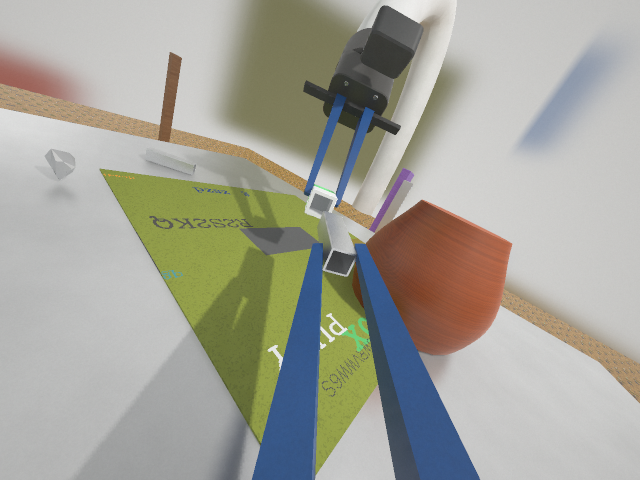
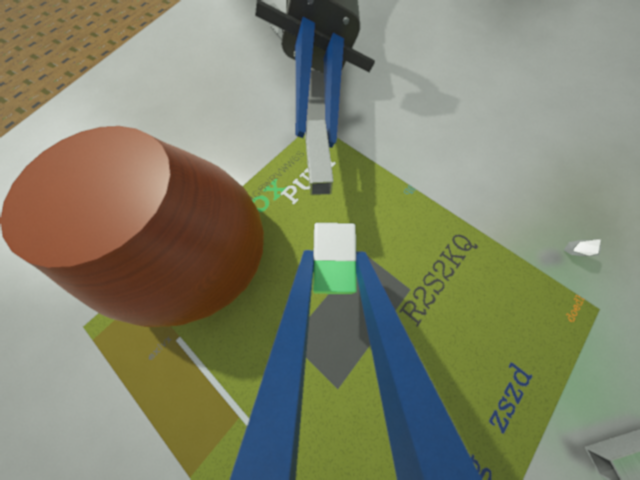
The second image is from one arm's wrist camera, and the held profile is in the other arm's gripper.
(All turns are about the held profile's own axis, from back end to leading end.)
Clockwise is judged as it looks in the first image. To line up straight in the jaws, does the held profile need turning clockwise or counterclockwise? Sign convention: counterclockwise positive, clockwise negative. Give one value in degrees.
21
